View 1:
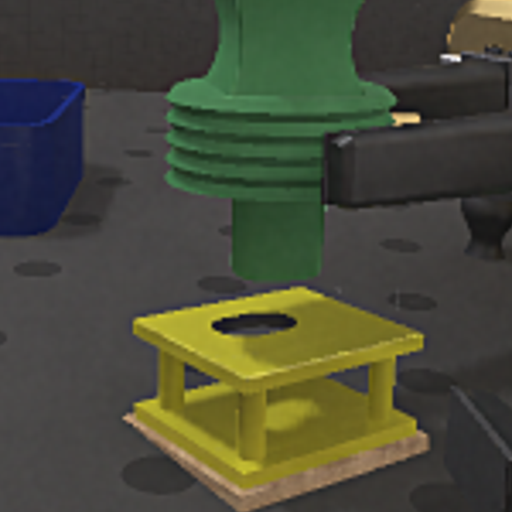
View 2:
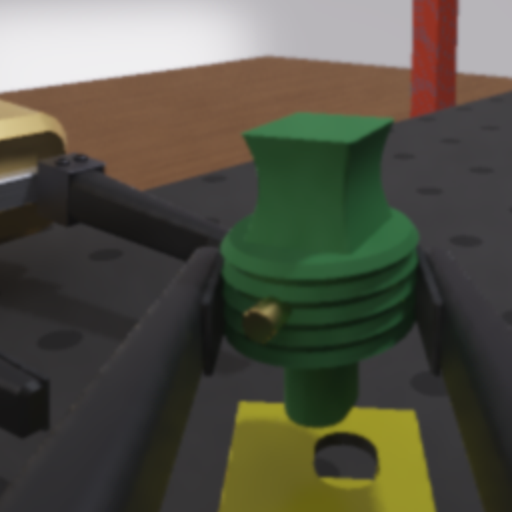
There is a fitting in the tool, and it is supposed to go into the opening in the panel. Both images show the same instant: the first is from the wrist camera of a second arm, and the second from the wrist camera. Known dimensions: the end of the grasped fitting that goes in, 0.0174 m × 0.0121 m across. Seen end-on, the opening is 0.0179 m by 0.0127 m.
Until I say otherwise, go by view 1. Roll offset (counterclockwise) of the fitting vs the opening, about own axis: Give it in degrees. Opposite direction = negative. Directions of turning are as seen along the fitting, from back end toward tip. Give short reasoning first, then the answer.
Across its tip, its midline runs from [234, 273] to [317, 268]
Matched to the opening, that would run from [241, 278] to [309, 263]
So it's rolled about 21° clockwise
Answer: -21

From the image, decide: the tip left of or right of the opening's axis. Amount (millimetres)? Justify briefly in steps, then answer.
Tip at [276, 270], opening at [254, 323]
Gap along the axis ≈ 11.9 mm
Pushed straight in, it lands at [274, 330]
Its miss has a component of 20.2 px right
Scale that way ≈ 5.16 px/mm
Offset = 20.2 / 5.16 = 3.9 mm
Answer: 3.9 mm right

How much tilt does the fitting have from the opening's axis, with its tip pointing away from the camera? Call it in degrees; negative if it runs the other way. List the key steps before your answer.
If it were straight, the fitting would be seen about 75° from end-on
It's seen about 71° from end-on
Its back end leans 75 - 71 = 4° closer to the camera, so its tip points farther from the camera
Answer: 4

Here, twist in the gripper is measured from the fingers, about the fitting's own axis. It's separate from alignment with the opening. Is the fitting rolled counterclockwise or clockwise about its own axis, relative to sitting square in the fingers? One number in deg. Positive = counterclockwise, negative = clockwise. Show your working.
Across its tip, its midline runs from [234, 273] to [317, 268]
Square in the fingers, that would run from [241, 278] to [309, 263]
So it's rolled about 21° clockwise
Answer: -21

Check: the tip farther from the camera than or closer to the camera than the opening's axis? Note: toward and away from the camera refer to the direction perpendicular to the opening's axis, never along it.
Closer

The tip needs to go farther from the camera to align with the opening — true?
Yes
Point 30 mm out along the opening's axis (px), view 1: [257, 171]
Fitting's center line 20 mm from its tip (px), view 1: [280, 167]
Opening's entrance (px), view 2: [346, 458]
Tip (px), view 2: [322, 405]
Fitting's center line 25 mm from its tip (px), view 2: [322, 280]
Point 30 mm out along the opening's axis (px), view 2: [357, 316]
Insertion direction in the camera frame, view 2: [-0.06, 0.96, 0.27]
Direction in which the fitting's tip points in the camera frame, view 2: [0.00, 0.97, 0.24]
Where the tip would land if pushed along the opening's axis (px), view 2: [318, 459]

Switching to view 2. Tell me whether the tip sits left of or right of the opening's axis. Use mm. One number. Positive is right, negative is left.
-5.3

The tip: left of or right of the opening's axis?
Left
